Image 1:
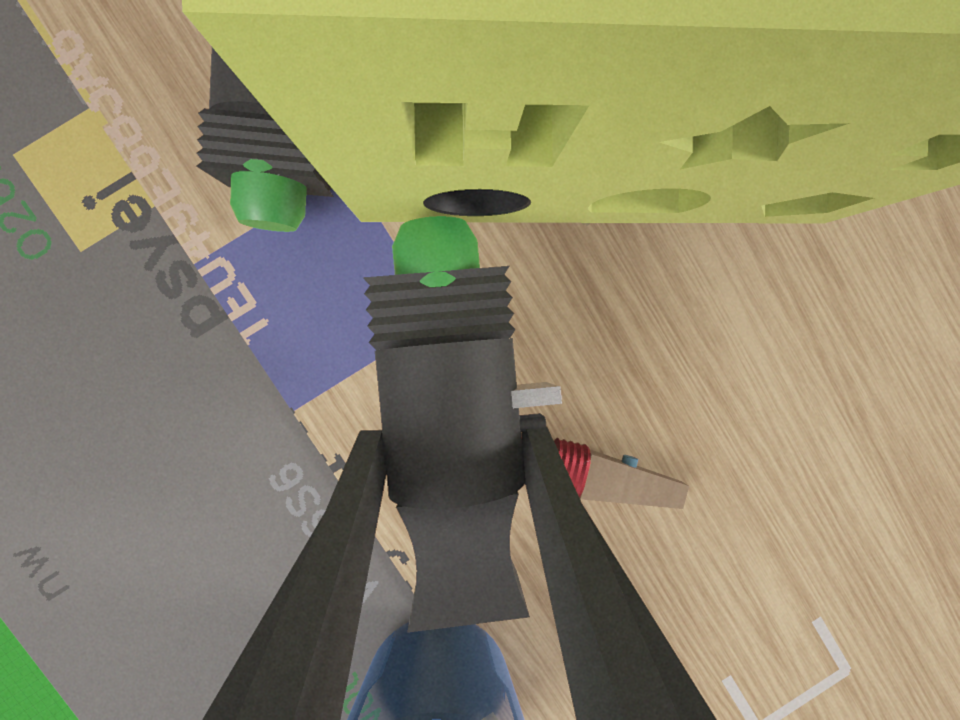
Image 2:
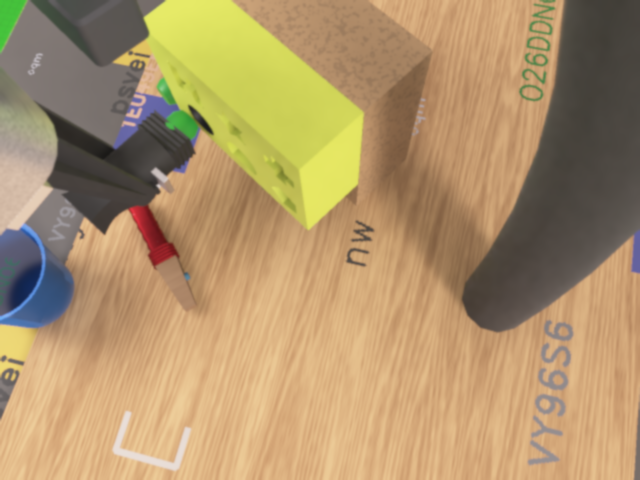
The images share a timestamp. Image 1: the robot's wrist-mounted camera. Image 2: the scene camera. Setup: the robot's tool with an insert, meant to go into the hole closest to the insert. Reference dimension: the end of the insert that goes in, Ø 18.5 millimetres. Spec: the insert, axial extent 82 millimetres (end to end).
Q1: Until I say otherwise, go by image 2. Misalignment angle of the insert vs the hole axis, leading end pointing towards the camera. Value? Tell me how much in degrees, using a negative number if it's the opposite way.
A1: -4
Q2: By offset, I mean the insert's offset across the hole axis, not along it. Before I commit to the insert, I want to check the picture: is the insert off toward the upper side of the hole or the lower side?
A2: It's off toward the upper side in the picture.
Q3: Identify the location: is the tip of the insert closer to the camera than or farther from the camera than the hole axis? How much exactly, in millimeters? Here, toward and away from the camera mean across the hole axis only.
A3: Farther, 10 mm
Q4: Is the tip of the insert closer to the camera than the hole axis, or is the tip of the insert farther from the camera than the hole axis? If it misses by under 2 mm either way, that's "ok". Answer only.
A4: Farther
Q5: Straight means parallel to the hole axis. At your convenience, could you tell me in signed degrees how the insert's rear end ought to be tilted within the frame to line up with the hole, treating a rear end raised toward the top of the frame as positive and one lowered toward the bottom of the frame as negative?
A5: +2°
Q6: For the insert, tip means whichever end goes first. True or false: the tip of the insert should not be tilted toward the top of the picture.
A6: True
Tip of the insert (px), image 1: (433, 225)
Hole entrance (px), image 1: (477, 204)
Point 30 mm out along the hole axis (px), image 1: (478, 350)
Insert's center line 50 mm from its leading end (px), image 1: (454, 454)
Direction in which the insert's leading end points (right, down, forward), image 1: [-0.09, -1.00, -0.02]
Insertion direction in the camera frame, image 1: [-0.01, -1.00, -0.06]
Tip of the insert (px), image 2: (189, 119)
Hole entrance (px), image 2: (200, 120)
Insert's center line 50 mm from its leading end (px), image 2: (126, 176)
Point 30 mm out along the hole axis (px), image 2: (161, 153)
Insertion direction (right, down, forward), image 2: [0.71, -0.67, 0.21]
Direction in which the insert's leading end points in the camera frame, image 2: [0.65, -0.71, 0.27]
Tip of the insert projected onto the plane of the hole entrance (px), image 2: (193, 116)
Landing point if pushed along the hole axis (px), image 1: (433, 211)
